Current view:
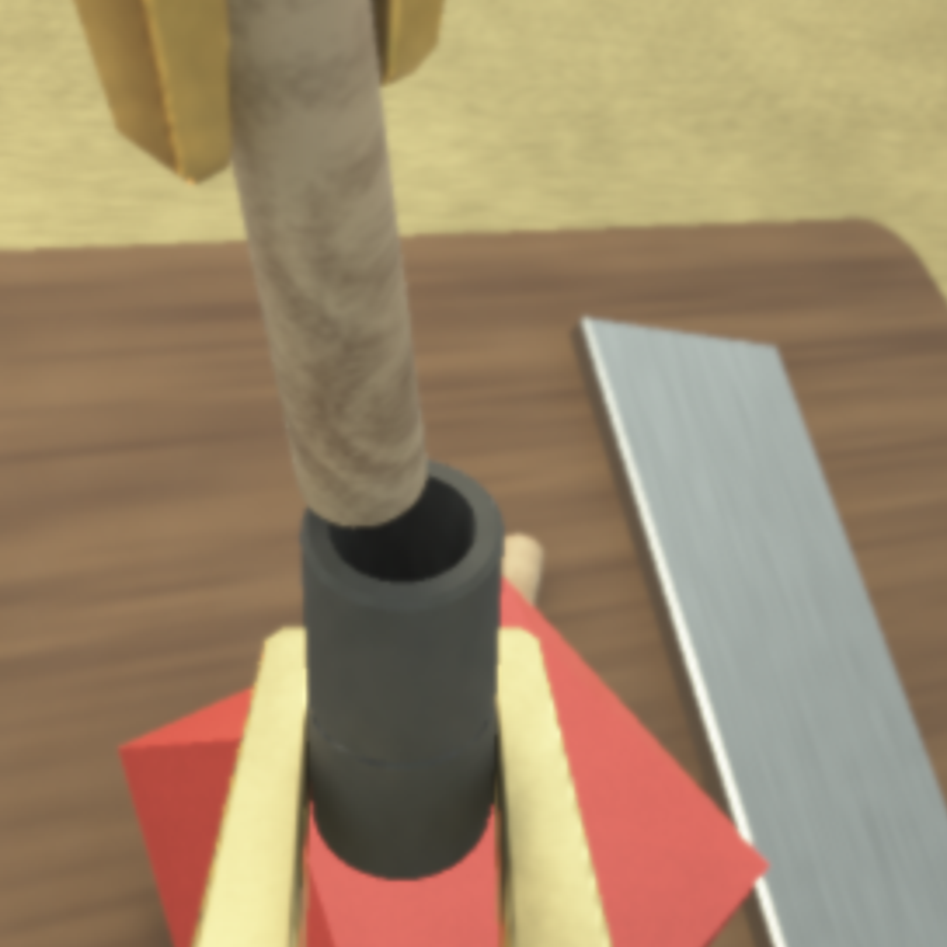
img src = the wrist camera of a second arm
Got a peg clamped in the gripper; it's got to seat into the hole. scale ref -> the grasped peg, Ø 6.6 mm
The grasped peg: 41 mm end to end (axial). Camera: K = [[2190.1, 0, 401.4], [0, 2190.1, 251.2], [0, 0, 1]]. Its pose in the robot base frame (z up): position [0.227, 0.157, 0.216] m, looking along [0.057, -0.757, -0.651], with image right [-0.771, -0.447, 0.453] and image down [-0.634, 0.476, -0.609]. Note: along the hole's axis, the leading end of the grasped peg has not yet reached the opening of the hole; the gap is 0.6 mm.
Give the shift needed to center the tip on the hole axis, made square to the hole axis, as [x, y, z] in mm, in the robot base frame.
[-2.7, 1.4, 1.1]
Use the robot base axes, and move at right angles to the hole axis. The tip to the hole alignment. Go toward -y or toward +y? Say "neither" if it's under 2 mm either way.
neither
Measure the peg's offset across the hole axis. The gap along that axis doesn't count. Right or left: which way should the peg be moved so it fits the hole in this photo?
right
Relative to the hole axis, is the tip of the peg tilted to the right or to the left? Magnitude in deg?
5° right
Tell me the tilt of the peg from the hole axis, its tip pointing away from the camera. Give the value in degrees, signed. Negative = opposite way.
+10
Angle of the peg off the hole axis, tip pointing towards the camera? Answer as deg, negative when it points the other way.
-10
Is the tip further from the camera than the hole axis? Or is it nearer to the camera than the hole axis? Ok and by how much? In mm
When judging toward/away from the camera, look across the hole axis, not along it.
2.6 mm further
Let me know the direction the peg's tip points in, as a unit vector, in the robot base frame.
[-0.42, -0.32, -0.85]
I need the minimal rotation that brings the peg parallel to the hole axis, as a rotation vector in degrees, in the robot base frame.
[10, 0, -5]
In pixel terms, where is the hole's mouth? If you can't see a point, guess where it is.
(402, 526)
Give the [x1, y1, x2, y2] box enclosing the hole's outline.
[328, 471, 476, 583]
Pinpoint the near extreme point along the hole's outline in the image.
(403, 583)
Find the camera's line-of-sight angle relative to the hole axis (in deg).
42
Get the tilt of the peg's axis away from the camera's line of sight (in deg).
34
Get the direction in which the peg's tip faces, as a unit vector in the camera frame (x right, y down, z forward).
[0.08, 0.63, 0.77]
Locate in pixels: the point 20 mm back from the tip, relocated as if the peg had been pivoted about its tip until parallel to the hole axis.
(359, 171)
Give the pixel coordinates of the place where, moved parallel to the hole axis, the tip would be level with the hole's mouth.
(363, 488)
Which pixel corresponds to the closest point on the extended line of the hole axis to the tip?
(402, 517)
